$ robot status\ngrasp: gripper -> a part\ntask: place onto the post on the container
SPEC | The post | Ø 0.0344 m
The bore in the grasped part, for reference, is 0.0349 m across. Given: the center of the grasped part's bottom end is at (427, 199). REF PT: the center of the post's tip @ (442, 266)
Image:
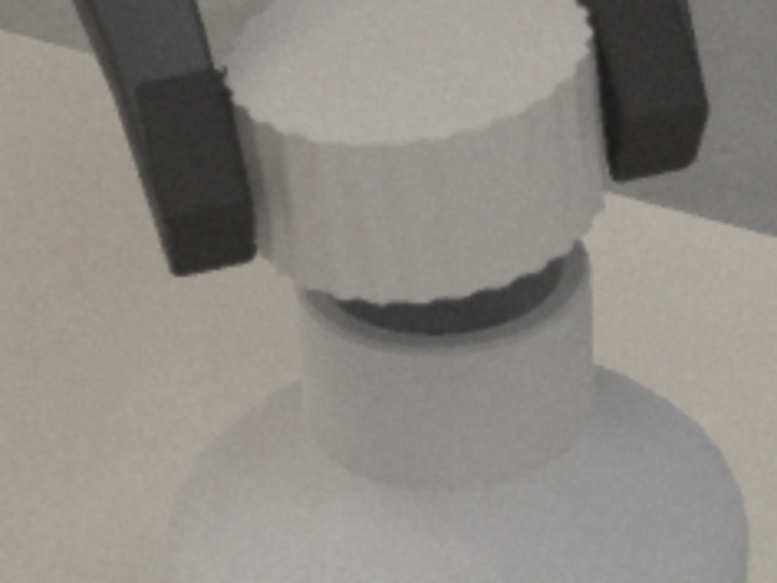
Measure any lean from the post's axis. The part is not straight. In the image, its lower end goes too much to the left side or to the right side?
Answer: right

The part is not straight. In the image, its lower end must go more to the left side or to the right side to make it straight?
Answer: left

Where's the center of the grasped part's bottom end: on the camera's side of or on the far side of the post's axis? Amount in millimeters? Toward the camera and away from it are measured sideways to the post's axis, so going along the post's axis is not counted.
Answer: 5.8 mm to the camera's side

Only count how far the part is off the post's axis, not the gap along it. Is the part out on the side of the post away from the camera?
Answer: No

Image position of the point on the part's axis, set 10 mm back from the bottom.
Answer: (417, 124)

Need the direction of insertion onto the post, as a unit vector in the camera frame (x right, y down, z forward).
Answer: [0.03, 0.87, 0.48]

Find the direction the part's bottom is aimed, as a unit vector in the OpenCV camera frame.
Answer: [0.10, 0.86, 0.49]

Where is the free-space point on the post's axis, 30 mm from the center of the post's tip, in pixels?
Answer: (431, 39)

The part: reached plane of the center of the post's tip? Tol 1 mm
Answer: No

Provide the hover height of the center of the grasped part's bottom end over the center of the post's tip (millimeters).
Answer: 12.7

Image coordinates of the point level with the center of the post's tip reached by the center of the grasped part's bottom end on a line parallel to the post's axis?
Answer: (432, 294)
